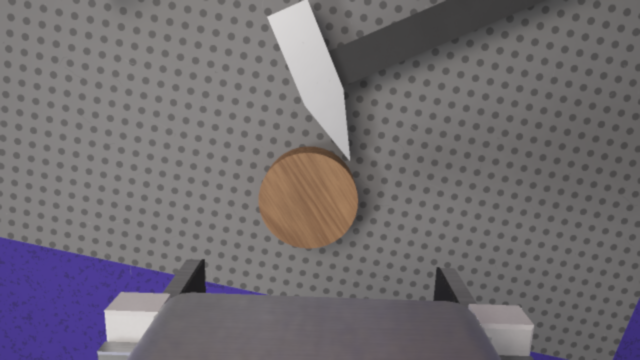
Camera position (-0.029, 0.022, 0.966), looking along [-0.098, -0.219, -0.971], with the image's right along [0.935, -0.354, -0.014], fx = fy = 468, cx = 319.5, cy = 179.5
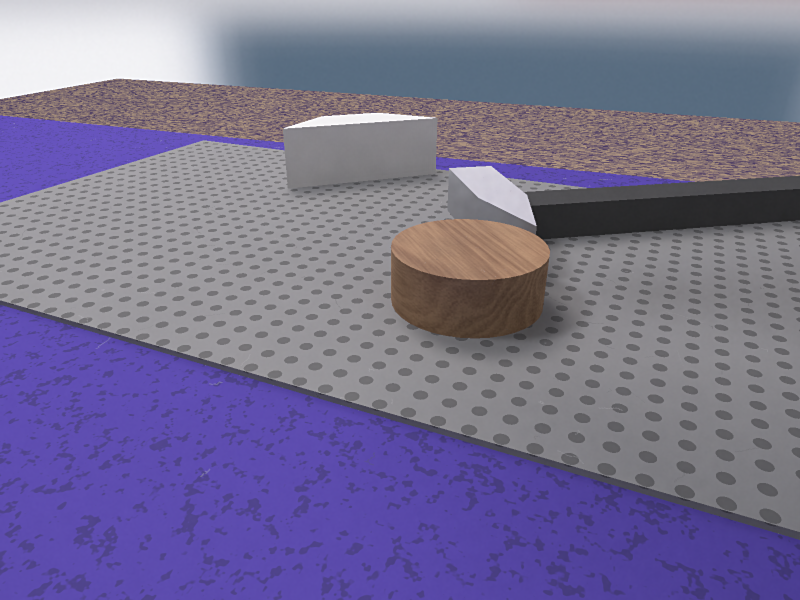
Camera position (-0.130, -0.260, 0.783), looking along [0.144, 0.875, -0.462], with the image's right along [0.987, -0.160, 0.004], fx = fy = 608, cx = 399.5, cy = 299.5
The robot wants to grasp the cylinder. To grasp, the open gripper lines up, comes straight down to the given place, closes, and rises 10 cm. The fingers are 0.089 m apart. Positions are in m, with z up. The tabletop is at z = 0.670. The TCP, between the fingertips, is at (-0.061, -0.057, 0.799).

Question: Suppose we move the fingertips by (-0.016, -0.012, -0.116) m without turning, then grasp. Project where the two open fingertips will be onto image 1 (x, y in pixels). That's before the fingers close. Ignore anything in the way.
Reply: (236, 226) and (375, 231)

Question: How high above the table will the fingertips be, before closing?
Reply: 0.013 m

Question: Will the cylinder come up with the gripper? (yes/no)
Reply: yes

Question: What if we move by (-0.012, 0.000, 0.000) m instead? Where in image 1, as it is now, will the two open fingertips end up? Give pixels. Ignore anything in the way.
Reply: (178, 295) and (404, 303)

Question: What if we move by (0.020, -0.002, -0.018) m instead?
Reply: (262, 256) and (472, 263)
